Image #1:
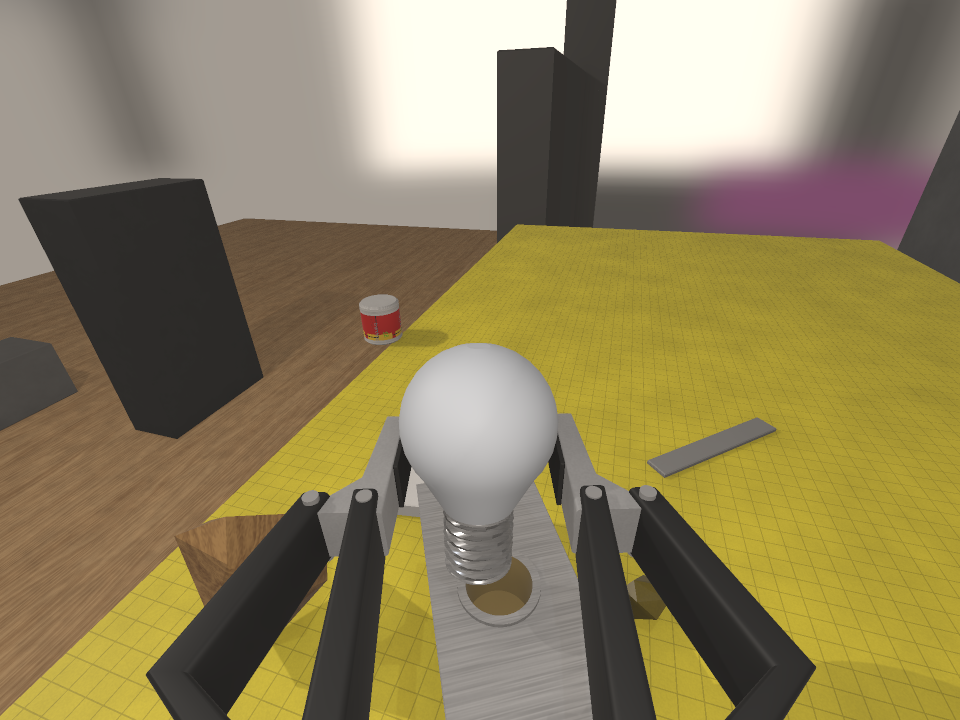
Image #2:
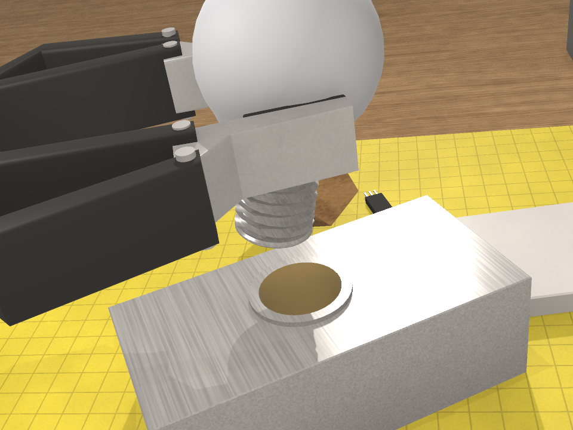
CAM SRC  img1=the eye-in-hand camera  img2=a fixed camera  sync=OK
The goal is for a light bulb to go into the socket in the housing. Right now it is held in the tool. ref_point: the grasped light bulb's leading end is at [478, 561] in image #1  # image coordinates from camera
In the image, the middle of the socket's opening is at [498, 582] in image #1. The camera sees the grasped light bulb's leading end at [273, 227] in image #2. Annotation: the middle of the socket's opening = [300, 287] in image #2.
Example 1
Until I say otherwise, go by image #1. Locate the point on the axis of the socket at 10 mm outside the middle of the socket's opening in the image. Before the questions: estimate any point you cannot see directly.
[498, 566]
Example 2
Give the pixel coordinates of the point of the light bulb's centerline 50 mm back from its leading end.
[478, 442]
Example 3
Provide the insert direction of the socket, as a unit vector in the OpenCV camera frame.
[0.02, 0.87, 0.49]
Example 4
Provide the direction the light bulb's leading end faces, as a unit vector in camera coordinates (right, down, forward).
[0.00, 0.95, 0.30]
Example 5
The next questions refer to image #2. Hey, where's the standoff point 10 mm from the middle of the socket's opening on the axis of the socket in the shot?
[296, 263]
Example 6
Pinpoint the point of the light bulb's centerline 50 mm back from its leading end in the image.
[285, 80]
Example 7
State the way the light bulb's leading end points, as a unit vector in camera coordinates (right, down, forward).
[-0.08, 0.85, 0.52]
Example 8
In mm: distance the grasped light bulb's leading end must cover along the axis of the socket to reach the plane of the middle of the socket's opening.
19.8 mm
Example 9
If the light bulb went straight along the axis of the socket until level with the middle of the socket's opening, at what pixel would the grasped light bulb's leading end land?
[282, 276]
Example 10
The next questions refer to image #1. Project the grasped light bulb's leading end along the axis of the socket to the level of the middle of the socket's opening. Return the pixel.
[479, 593]
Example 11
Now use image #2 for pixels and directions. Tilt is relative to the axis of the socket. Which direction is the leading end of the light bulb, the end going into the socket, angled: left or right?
left
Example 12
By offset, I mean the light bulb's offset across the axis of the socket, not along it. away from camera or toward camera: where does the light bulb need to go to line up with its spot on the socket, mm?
toward camera, 7.5 mm
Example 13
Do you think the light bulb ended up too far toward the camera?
No
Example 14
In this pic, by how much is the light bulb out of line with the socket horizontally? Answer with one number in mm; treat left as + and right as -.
+5.2 mm
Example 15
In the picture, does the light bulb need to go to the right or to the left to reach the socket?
It needs to go to the right.
